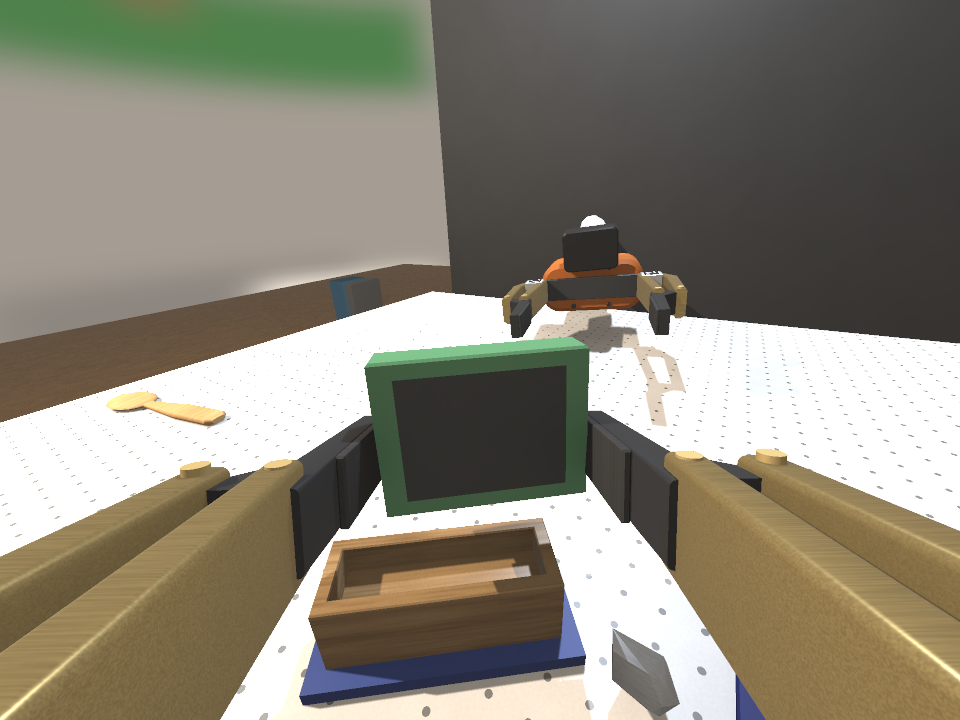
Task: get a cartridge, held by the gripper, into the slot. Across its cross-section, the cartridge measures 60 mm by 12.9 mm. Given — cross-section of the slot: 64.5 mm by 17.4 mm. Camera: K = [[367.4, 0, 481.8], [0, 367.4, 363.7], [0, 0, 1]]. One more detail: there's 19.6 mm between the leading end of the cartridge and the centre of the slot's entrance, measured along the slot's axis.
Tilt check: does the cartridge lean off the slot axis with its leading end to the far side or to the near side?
Near side
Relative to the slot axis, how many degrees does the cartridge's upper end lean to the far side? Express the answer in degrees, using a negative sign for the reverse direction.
+6
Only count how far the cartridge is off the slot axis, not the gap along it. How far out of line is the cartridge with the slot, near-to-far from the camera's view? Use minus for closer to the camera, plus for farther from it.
+5.9 mm
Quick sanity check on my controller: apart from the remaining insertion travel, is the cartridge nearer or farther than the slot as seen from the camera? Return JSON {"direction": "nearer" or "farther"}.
{"direction": "farther"}
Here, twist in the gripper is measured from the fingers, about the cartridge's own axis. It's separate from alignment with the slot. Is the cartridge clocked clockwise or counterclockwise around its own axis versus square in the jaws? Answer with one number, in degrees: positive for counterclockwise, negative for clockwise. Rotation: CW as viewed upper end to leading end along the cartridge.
+6
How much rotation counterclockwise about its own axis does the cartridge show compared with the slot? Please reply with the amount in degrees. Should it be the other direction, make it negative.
+1
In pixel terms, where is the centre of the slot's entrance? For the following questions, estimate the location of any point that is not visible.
[439, 560]
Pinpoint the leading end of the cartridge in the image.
[486, 493]
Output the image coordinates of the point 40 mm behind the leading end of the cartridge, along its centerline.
[479, 372]
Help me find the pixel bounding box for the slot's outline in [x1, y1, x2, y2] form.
[328, 527, 546, 600]
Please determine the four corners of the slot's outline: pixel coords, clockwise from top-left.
[342, 549], [533, 527], [546, 573], [328, 600]
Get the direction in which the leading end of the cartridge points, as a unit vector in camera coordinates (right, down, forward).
[0.06, 0.96, 0.28]
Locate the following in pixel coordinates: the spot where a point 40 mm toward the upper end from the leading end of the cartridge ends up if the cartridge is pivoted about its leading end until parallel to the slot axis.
[480, 378]
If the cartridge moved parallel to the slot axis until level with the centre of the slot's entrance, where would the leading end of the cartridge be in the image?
[488, 538]
